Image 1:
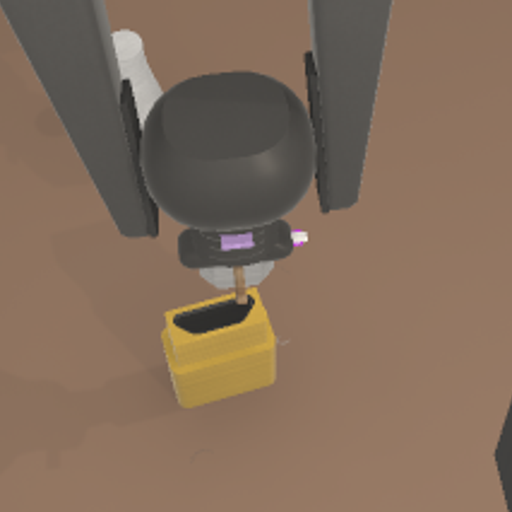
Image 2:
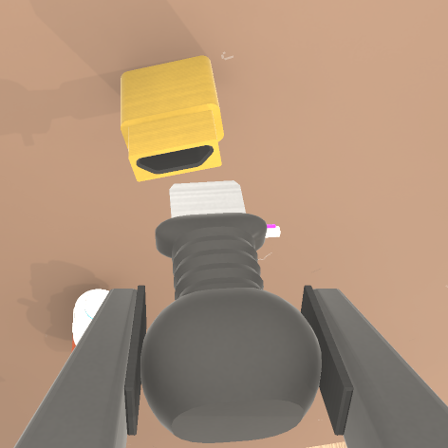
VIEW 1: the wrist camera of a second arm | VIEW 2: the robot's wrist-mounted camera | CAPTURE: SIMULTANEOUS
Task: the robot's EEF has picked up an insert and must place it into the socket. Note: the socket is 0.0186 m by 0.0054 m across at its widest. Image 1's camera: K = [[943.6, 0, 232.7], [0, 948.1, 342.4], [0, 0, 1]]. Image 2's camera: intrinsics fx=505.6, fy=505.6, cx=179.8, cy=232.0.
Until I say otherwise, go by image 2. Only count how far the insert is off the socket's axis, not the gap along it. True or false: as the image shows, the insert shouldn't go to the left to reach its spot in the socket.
False
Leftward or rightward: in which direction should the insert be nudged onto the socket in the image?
Leftward
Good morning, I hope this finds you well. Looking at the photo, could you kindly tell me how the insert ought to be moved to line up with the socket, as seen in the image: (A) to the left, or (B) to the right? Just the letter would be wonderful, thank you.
A
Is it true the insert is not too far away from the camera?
Yes
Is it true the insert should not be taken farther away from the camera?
No
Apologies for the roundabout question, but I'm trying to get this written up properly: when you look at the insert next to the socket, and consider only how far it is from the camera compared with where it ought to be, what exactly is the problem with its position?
It's too close to the camera
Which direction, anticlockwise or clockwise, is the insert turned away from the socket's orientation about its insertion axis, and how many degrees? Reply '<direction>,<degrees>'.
clockwise,10
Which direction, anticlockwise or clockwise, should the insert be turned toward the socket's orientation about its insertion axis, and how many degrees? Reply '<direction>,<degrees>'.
anticlockwise,10
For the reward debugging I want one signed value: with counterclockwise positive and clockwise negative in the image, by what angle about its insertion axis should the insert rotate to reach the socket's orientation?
10°
